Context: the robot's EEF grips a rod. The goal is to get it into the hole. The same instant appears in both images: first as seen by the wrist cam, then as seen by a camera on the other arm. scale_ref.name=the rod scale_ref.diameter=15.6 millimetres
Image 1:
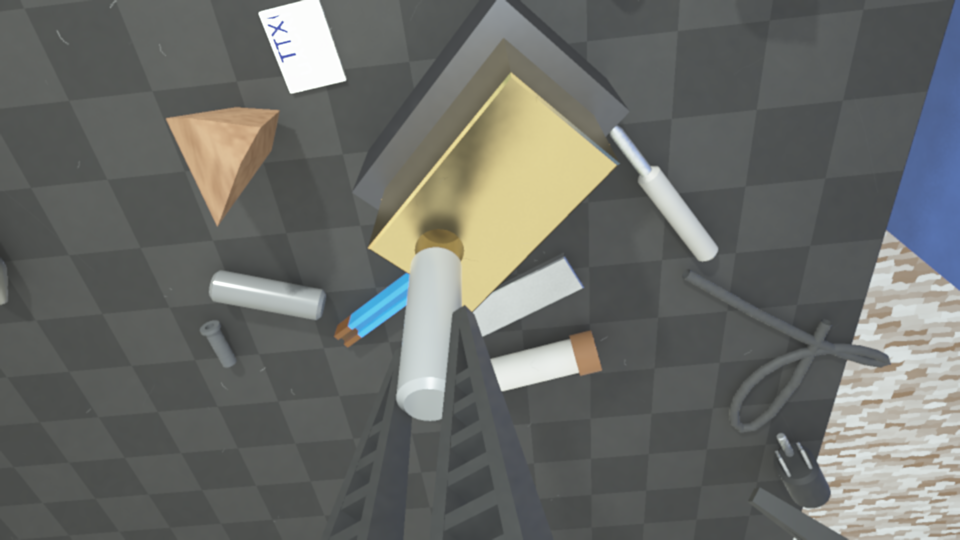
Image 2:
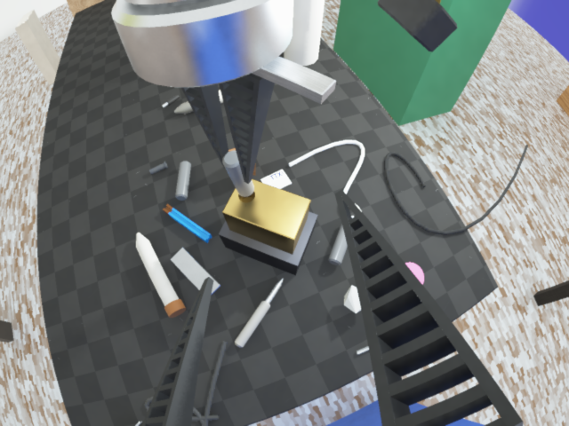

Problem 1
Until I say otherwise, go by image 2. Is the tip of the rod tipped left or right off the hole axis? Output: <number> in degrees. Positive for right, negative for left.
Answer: 6
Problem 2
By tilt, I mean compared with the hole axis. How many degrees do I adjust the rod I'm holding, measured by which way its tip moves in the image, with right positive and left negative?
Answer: -6°
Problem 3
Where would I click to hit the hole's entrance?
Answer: [246, 195]
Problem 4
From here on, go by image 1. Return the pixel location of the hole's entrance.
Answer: [439, 250]
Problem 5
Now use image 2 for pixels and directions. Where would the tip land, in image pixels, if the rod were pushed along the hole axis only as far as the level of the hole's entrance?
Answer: [247, 194]
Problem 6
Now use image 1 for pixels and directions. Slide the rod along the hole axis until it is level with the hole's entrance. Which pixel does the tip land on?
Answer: [437, 249]
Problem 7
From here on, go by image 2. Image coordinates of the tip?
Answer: [246, 189]
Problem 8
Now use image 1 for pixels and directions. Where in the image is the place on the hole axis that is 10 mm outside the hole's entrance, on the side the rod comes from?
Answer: [438, 267]
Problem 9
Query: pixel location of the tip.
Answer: [436, 264]
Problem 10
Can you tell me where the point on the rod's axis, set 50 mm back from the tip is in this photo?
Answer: [429, 394]
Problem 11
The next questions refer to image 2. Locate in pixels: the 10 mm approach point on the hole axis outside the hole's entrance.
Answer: [245, 189]
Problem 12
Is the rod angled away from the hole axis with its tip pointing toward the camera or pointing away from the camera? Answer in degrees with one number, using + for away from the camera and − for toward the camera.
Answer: 1
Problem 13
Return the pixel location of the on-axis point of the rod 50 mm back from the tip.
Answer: [232, 160]
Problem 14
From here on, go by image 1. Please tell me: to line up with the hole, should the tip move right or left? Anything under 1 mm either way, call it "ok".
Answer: ok
